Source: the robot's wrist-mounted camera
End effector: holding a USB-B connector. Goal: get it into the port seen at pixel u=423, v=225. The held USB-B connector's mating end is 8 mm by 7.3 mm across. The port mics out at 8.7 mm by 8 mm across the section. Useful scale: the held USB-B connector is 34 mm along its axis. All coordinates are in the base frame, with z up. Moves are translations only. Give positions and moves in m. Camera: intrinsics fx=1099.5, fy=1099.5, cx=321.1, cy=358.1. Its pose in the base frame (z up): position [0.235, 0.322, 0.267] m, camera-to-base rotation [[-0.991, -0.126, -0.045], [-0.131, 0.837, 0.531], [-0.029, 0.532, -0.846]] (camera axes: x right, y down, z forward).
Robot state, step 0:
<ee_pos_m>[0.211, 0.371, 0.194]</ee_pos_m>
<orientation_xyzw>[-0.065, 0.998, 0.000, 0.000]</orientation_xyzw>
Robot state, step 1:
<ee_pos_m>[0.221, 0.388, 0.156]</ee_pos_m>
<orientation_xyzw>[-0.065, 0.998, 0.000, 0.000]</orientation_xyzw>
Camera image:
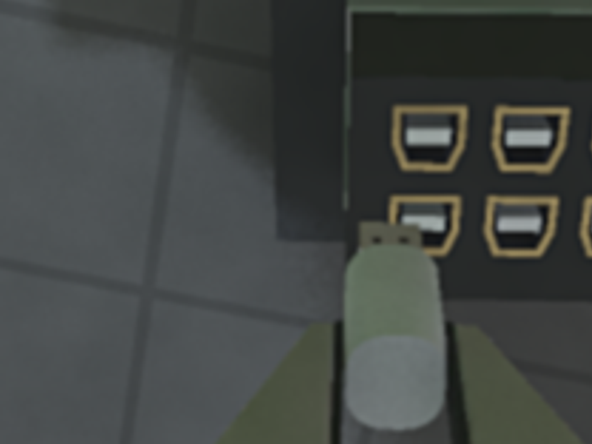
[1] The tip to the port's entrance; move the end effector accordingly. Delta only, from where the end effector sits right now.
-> [-0.007, 0.005, -0.020]

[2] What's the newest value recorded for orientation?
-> [-0.065, 0.998, 0.000, 0.000]
